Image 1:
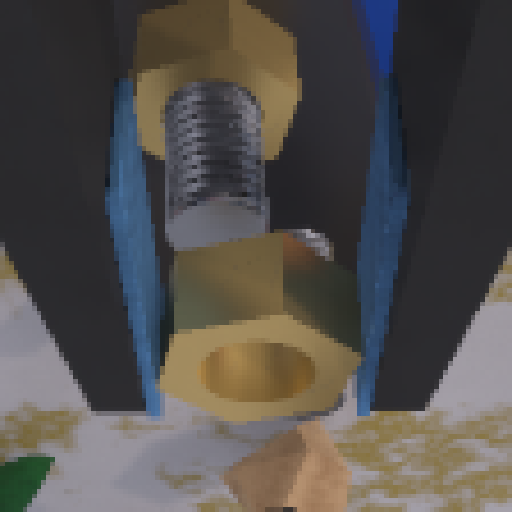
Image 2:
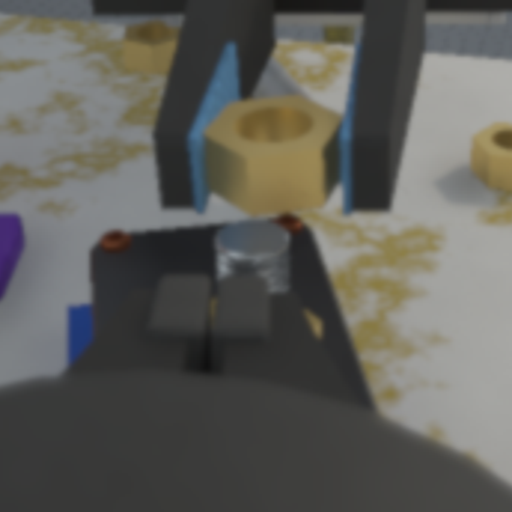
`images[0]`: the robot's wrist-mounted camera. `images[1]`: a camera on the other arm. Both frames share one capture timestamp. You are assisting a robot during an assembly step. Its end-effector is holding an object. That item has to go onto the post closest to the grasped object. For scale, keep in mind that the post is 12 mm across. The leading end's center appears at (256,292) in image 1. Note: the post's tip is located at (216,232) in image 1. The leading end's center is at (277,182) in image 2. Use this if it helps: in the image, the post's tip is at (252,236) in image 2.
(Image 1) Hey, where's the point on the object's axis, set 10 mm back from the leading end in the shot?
(257,371)

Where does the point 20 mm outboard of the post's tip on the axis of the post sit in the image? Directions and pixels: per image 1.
(222,385)

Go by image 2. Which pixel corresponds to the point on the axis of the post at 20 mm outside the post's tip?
(249,125)

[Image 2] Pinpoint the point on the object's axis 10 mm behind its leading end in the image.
(273,125)

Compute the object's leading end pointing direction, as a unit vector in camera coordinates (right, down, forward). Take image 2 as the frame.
[0.06, 0.89, 0.45]

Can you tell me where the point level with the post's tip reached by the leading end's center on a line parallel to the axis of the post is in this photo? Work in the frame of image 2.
(278,233)

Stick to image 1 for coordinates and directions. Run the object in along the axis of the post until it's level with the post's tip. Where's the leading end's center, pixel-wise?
(252,223)

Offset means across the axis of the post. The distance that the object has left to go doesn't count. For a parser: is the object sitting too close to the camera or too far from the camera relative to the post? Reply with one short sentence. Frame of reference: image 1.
It is too close to the camera.

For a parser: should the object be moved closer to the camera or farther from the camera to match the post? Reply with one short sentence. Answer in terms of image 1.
It should be moved farther from the camera.

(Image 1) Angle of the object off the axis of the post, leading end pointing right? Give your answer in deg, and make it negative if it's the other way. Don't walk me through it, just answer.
3

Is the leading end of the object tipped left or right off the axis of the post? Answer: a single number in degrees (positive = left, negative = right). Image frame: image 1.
-3
